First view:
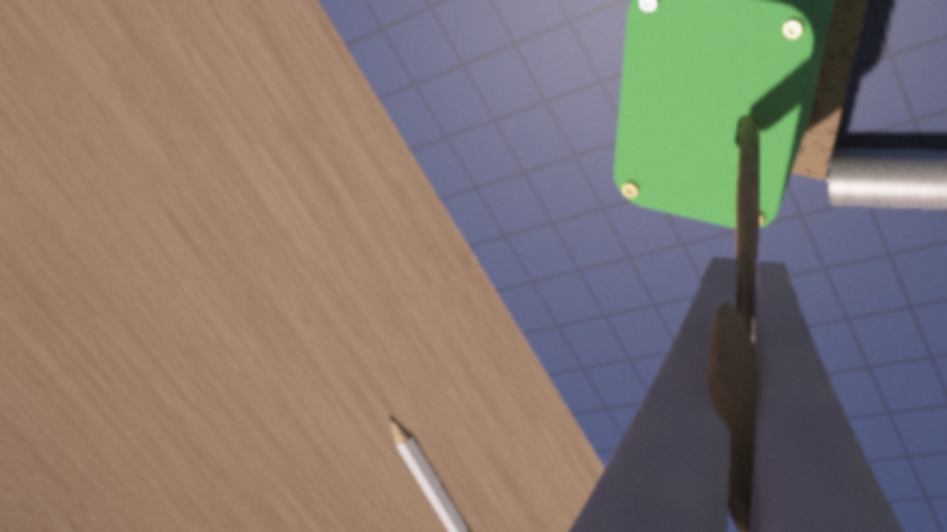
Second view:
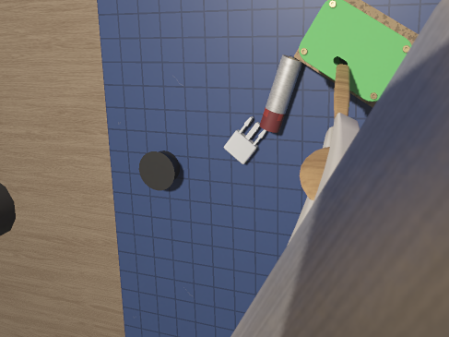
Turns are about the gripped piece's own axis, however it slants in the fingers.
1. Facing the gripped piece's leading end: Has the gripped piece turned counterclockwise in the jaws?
no

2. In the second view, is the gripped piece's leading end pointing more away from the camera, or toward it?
away

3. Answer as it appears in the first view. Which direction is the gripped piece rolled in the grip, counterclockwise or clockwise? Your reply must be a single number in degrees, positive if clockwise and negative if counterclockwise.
-19

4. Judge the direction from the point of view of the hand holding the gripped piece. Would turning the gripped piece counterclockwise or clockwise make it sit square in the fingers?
clockwise
